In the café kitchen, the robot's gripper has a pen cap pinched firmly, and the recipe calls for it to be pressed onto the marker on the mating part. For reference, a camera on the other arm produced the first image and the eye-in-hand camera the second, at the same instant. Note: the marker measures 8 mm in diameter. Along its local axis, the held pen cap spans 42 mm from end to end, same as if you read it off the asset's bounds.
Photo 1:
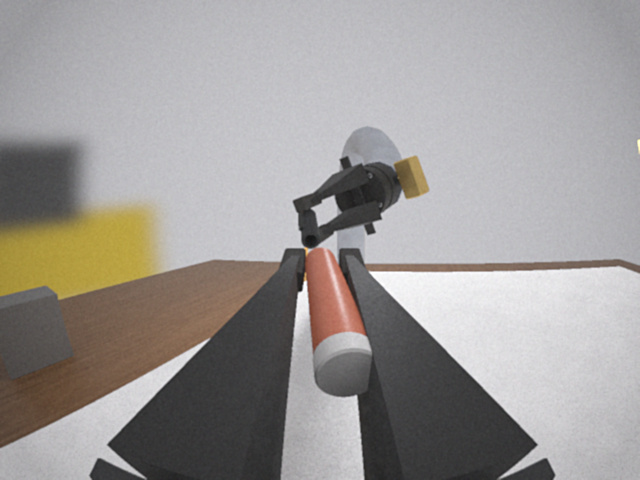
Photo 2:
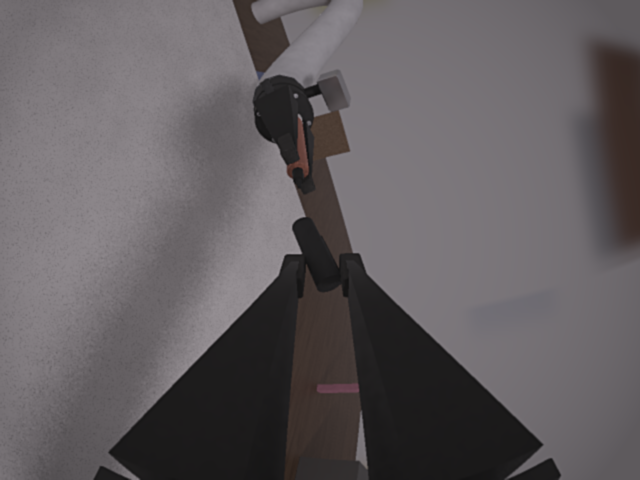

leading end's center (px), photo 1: (310, 240)
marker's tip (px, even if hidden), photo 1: (317, 252)
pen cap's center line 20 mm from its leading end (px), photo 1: (309, 227)
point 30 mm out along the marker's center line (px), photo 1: (314, 239)
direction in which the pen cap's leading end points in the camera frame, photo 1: [0.09, 0.48, -0.87]
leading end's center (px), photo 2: (302, 225)
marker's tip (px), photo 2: (299, 187)
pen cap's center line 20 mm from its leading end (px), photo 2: (314, 250)
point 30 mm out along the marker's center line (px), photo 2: (302, 222)
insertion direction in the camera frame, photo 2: [-0.12, -0.79, 0.60]
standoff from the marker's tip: 29.8 mm
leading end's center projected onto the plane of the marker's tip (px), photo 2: (299, 190)
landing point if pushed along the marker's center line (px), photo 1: (313, 254)
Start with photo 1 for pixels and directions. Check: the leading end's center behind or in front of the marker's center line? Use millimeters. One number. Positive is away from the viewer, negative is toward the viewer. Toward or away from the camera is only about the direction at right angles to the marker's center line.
0.5
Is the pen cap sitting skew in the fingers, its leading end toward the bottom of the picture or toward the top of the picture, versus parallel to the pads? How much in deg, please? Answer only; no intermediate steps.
down, 20°
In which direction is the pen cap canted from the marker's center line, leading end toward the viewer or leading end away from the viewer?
away
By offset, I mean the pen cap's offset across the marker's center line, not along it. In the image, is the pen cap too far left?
Yes
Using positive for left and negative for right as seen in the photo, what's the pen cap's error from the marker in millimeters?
+2.6 mm
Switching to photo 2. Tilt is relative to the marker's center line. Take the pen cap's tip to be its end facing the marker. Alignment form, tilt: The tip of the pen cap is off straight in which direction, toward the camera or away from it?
The tip is off straight by 5° away from the camera.
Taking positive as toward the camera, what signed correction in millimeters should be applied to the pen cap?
+2.6 mm
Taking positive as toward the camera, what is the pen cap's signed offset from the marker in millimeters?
-2.6 mm
